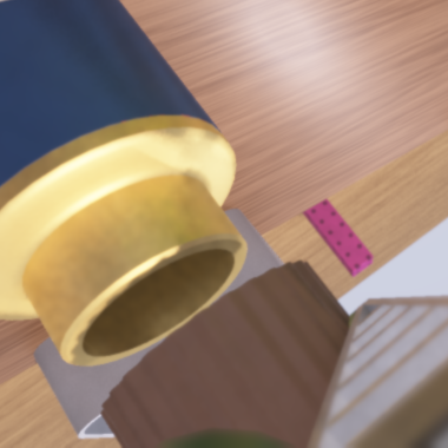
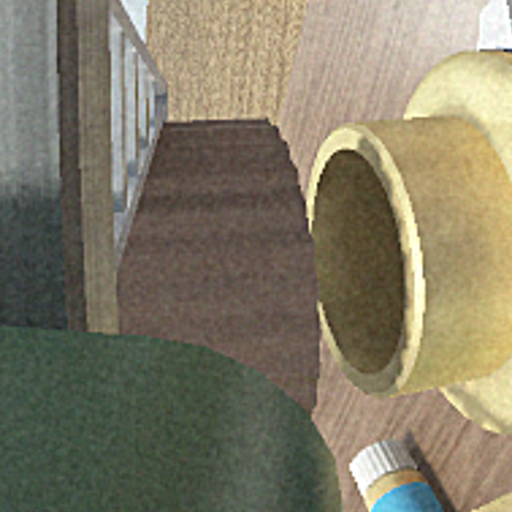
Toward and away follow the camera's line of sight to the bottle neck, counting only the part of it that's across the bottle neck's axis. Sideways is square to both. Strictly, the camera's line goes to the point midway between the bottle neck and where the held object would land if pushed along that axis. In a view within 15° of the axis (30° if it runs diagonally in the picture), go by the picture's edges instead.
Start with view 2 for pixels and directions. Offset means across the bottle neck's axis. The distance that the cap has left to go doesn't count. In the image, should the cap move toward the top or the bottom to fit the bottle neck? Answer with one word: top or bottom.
top
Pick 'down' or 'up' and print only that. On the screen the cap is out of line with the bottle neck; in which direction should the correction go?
up
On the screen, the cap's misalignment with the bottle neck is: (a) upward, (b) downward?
(b) downward
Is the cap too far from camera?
Yes
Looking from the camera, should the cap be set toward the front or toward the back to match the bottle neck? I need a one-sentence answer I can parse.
It should be set toward the front.
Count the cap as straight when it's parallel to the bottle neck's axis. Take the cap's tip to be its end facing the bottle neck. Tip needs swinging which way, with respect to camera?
Away from the camera.
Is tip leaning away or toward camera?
toward
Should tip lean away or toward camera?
away
